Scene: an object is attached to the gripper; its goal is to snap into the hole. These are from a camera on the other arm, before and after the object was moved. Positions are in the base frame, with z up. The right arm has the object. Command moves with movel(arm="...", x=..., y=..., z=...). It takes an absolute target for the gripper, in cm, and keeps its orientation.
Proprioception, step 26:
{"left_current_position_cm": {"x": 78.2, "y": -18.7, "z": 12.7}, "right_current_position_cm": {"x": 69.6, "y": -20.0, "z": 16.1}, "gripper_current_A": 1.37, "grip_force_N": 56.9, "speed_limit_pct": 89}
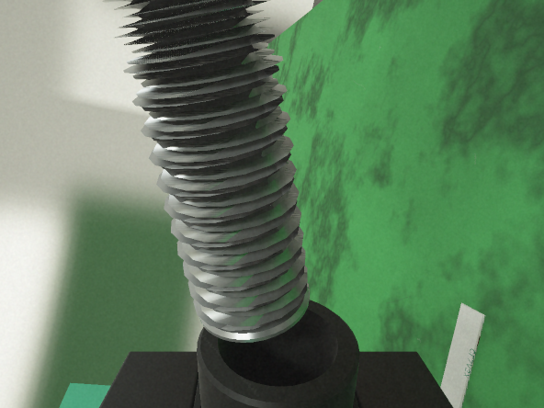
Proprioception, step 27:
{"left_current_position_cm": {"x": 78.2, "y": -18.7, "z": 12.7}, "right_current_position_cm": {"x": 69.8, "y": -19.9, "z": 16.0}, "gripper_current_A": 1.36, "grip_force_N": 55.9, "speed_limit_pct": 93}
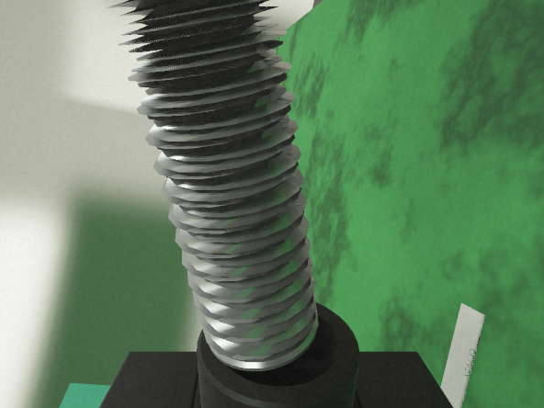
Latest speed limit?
93%
